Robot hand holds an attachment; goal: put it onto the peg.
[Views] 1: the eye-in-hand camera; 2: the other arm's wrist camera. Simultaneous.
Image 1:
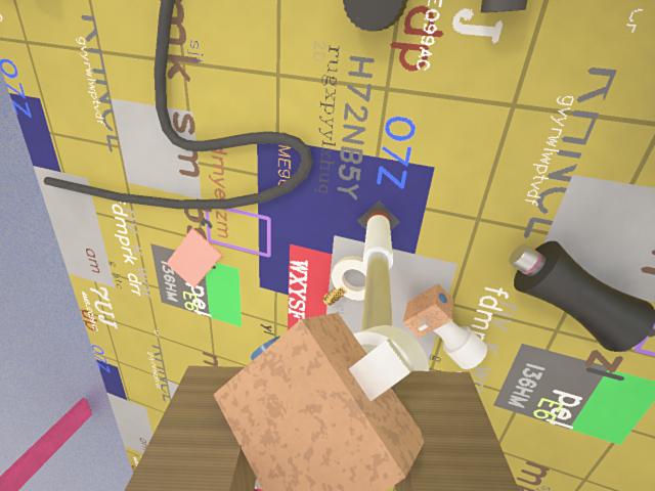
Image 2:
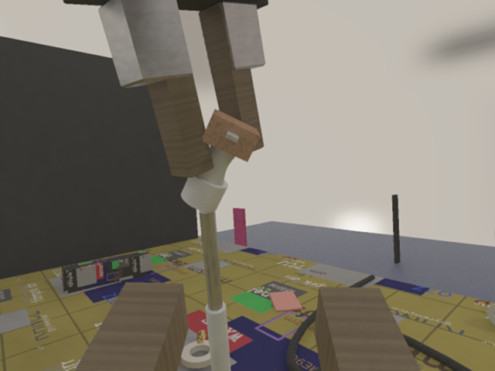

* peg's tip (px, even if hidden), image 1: (377, 344)
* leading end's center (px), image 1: (387, 366)
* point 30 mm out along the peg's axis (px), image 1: (375, 435)
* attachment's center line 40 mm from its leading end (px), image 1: (315, 418)
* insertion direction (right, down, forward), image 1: [0.14, -0.30, 0.94]
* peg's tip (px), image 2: (207, 210)
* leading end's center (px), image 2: (199, 201)
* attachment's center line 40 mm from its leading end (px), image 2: (231, 132)
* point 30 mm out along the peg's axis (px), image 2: (202, 154)
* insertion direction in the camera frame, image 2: [0.04, 0.95, 0.31]
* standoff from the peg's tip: 5.2 mm
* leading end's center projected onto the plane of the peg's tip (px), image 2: (199, 210)
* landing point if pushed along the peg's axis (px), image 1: (387, 354)
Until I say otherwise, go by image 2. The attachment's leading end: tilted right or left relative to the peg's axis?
left
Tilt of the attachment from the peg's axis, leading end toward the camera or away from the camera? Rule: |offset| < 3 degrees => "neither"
away
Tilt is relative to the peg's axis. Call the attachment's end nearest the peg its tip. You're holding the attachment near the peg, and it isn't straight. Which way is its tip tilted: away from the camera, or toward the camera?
away
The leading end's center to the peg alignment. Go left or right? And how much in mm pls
right, 3.8 mm
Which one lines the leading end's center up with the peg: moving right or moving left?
right
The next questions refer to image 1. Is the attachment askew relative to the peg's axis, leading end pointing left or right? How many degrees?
right, 17 degrees
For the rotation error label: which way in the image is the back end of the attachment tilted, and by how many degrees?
Left, 17°
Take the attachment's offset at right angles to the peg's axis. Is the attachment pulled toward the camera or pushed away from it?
pushed
